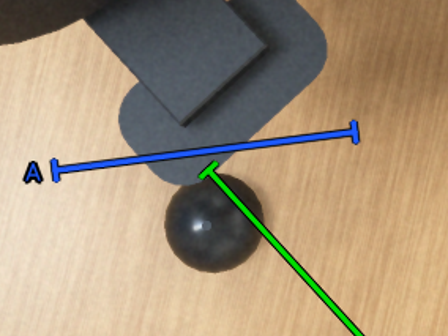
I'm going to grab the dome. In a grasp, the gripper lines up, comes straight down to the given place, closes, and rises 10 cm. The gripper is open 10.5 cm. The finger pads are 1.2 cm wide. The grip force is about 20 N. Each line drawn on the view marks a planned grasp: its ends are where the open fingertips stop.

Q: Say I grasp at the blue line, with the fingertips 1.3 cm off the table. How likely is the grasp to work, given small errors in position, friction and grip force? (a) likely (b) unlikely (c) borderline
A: b
